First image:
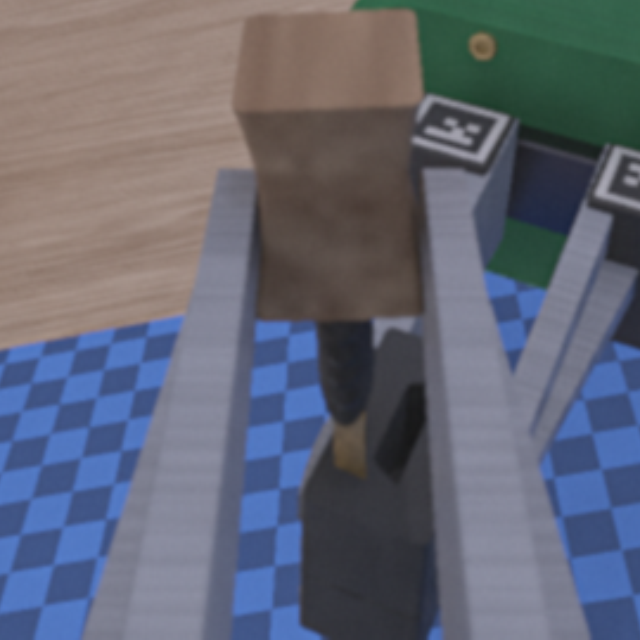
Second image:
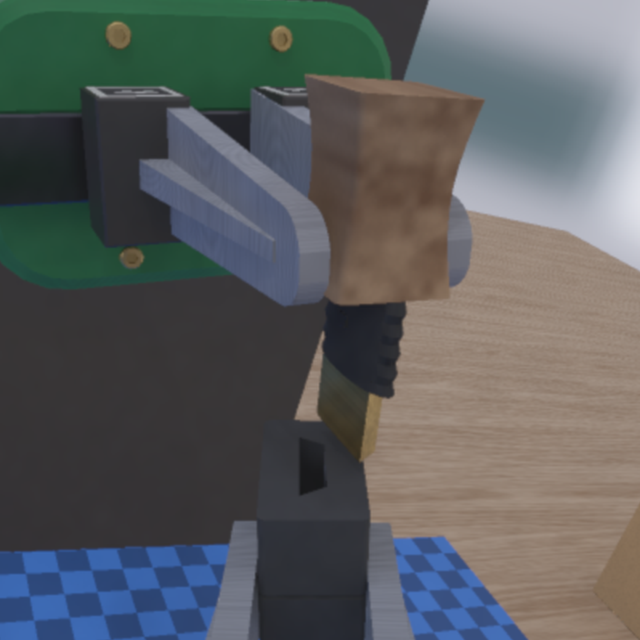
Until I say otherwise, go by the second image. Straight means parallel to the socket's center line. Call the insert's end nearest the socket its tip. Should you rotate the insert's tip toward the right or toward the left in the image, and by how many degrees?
Toward the right, 4.8°

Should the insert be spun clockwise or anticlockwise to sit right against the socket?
clockwise

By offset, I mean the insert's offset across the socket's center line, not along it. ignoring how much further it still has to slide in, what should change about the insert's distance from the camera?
make it closer

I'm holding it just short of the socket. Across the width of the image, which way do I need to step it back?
To the left.

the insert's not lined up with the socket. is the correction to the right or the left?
to the left
